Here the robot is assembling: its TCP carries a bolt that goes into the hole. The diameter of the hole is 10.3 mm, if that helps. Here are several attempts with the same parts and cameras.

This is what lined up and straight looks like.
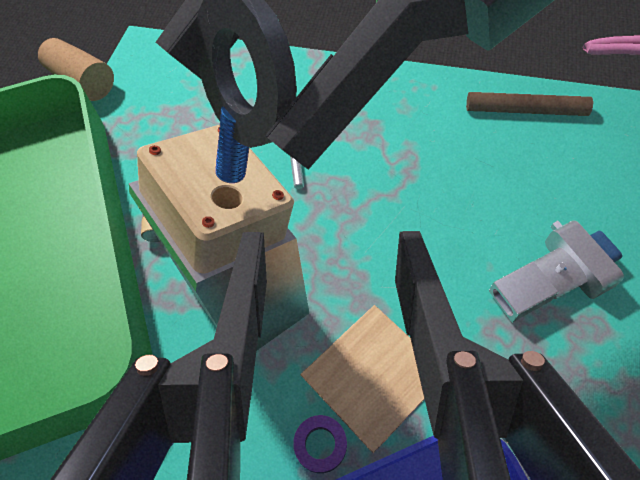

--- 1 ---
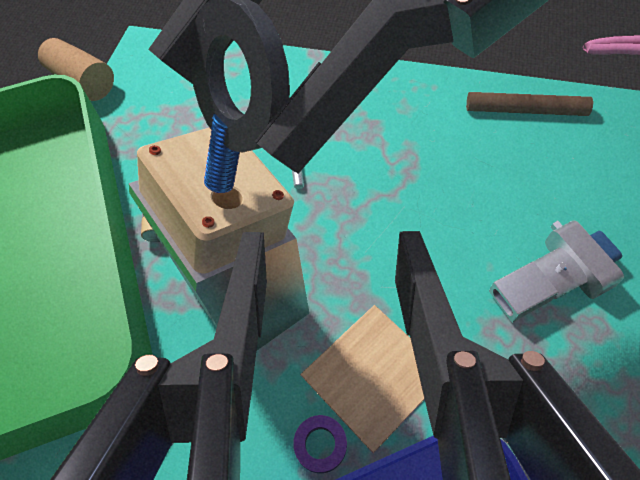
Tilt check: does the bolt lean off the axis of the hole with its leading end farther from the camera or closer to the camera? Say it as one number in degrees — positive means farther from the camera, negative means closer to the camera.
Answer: -6

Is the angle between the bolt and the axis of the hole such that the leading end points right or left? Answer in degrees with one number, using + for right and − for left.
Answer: -3

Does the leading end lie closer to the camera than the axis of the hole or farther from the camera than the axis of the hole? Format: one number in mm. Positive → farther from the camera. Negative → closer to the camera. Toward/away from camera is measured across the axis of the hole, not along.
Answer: -1.6

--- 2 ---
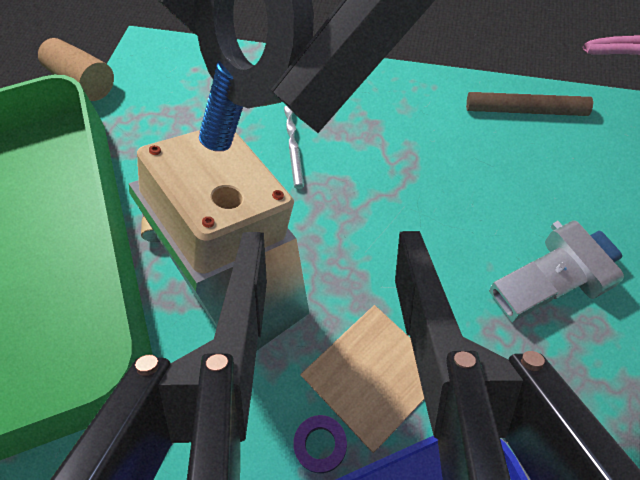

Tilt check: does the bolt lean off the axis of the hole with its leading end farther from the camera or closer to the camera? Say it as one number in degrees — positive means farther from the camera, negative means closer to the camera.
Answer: -2

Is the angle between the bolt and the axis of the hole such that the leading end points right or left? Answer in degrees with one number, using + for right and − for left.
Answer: -8

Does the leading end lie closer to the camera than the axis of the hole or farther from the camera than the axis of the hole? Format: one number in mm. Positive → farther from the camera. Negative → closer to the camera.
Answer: -4.8

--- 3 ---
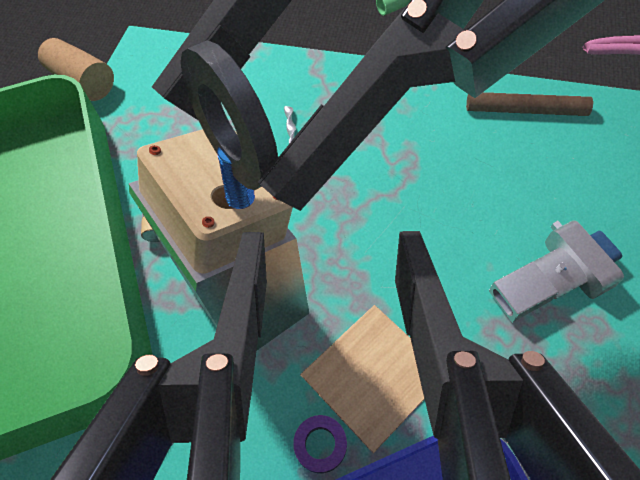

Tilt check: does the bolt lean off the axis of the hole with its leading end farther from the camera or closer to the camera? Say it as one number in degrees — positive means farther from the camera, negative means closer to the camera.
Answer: 10

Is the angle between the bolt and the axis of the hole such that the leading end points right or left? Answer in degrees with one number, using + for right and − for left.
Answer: 9

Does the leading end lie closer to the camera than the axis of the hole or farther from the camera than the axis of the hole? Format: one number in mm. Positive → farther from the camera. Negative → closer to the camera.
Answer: -0.9

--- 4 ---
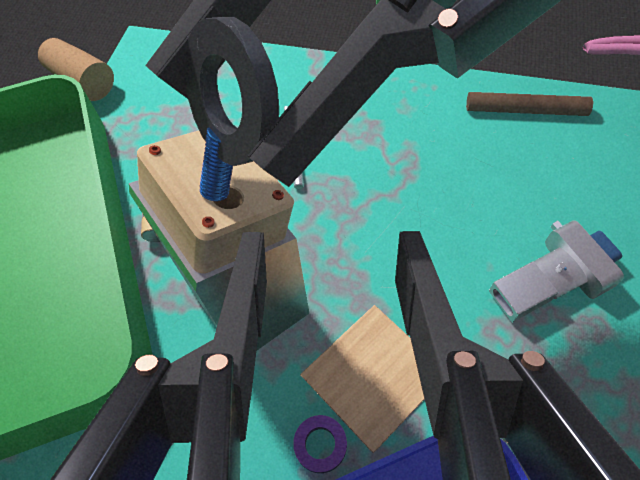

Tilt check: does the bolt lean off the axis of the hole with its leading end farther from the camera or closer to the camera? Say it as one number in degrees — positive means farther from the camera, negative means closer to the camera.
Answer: -4

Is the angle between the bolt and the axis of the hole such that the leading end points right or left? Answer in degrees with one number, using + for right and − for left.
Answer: -2

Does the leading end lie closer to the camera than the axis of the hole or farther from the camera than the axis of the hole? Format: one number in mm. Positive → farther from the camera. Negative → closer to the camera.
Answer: 1.0

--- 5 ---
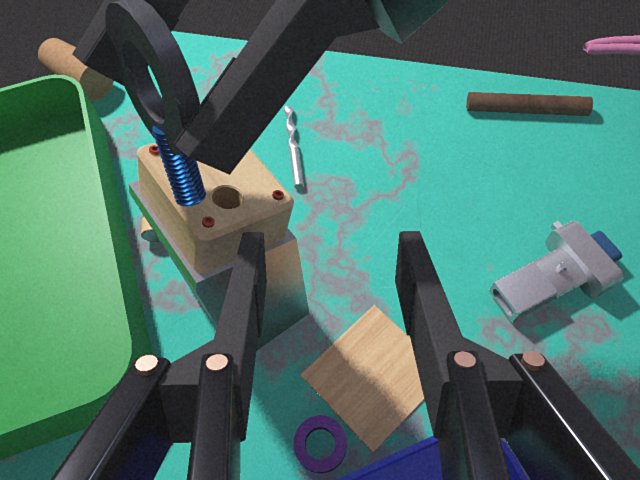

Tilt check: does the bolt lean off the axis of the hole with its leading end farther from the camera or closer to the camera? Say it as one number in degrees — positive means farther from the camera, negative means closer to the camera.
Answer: -13

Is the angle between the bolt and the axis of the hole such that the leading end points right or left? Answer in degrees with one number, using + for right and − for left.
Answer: 17

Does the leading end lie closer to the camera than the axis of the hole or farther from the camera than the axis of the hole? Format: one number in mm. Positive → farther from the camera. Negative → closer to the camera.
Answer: -9.3

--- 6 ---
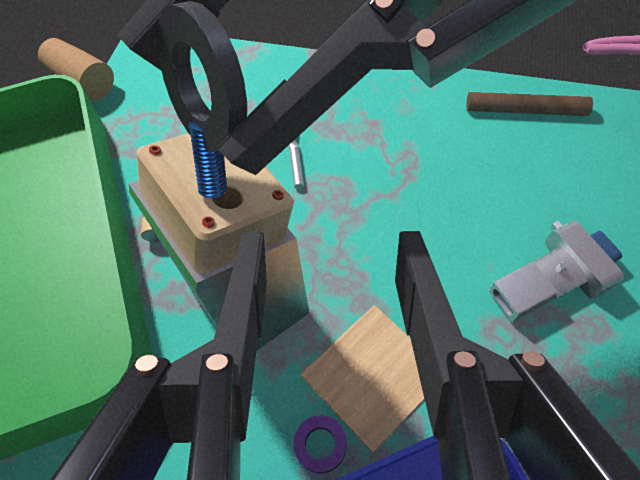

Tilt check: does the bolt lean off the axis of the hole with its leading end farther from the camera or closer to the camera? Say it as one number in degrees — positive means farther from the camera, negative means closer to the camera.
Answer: -10

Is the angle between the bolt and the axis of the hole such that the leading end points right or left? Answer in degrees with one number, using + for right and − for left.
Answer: 9

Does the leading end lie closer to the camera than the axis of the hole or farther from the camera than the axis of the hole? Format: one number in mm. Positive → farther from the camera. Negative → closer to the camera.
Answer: -0.3

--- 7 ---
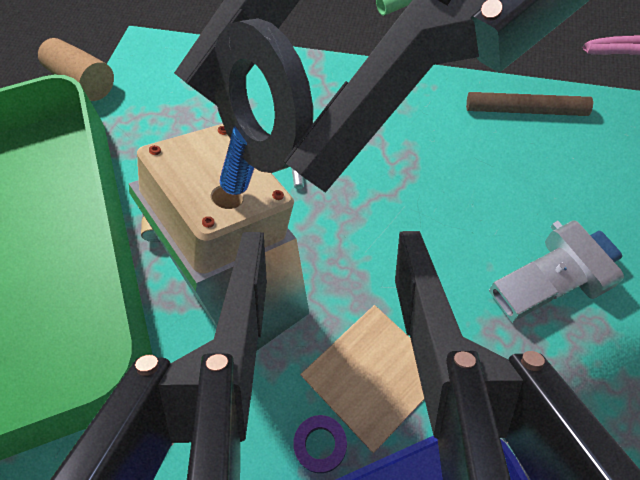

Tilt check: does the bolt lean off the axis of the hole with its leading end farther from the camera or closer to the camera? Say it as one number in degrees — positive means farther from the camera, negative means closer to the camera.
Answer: 6

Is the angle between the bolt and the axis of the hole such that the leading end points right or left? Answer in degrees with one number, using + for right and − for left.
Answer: -6

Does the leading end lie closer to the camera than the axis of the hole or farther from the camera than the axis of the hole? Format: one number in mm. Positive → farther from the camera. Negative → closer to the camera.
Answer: 1.8
